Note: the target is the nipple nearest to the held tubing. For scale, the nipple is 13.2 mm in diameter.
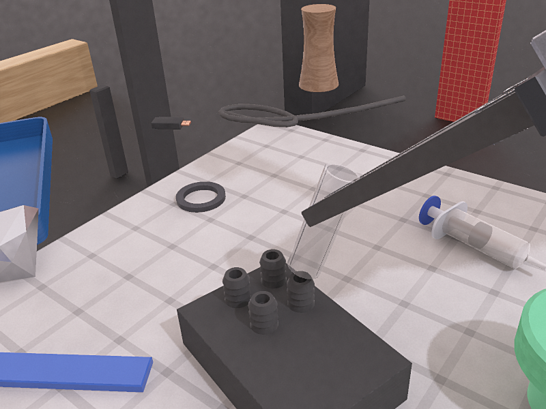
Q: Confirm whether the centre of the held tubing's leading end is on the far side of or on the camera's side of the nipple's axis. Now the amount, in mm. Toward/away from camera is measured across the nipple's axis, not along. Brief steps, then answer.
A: Lower end at (303, 268), nipple at (300, 278)
Gap along the axis ≈ 2.8 mm
Pushed straight on, it lands at (303, 272)
Its miss has a component of 5.1 px away from the camera
Scale that way ≈ 1.41 px/mm
Offset = 5.1 / 1.41 = 3.6 mm
Answer: Far side, 3.6 mm
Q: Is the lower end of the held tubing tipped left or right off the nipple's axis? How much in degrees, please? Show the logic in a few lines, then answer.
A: Lower end at (303, 268)
50 mm back along its center line: (340, 176)
If it were straight, that would be at (301, 175)
The difference has a component of 39.6 px right
At about 2.39 px/mm, that's 39.6 / 2.39 = 16.6 mm
Its top leans asin(16.6 / 50) = 19° that way, so its lower end points left
Answer: Left, 19 degrees
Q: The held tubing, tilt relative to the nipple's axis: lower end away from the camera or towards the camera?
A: Towards
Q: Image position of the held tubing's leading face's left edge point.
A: (287, 264)
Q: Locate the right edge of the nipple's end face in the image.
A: (311, 277)
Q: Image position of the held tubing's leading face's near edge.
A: (304, 278)
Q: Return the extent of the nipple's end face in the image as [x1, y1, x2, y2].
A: [289, 270, 311, 285]
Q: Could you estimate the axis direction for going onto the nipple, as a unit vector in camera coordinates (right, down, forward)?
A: [0.05, 0.84, 0.55]
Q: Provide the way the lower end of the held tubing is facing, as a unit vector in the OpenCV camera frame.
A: [-0.28, 0.83, 0.48]
